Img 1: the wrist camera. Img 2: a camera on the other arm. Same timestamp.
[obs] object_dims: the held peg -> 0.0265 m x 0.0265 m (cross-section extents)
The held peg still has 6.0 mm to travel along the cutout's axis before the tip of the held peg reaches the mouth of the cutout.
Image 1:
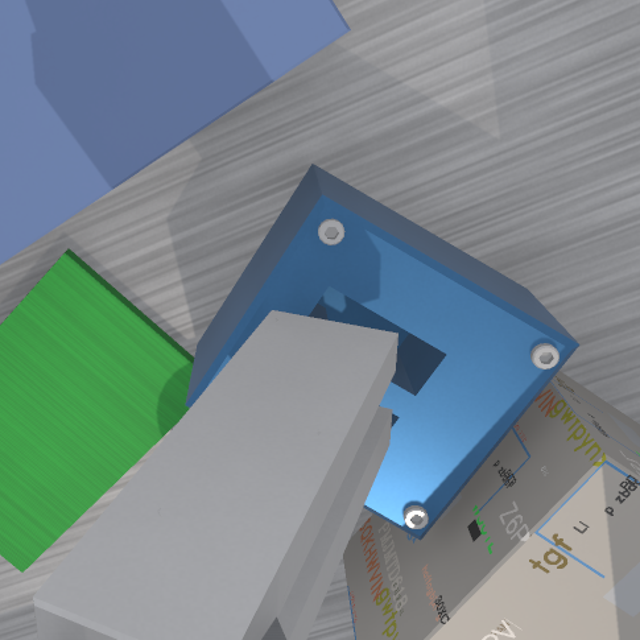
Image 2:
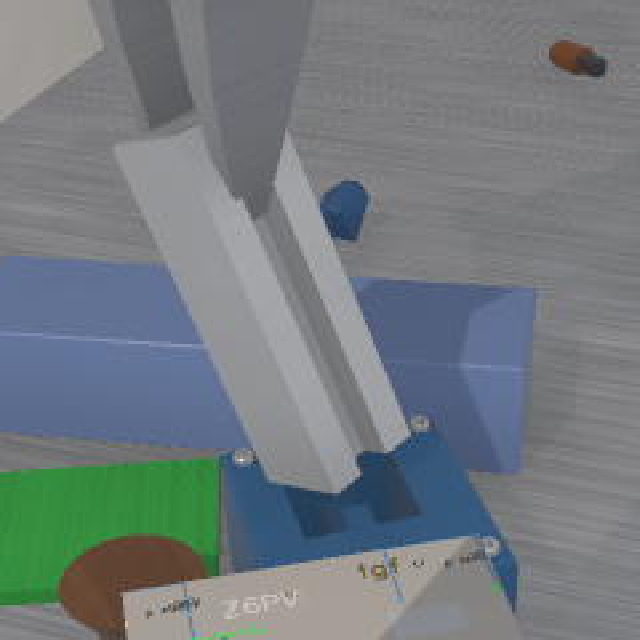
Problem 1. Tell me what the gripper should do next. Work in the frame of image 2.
Swing the held peg's rear end 19° to the right and 11° toward the viewer, pivoting on its tip. Roll it 30° clockwise, as seen from its rear end. Shift the held peg 1.6 mm to the right and 4.7 mm toward the viewer. Then guide it straight in.
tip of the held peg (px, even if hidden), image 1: (331, 375)
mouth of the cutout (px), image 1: (349, 373)
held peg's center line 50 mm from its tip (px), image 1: (242, 522)
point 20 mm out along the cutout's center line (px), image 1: (360, 416)
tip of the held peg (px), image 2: (339, 460)
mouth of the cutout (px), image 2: (348, 491)
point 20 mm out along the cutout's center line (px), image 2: (344, 424)
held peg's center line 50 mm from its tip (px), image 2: (259, 277)
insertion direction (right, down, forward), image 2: [0.02, 0.78, 0.63]
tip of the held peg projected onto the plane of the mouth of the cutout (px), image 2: (340, 479)
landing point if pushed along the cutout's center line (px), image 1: (329, 363)
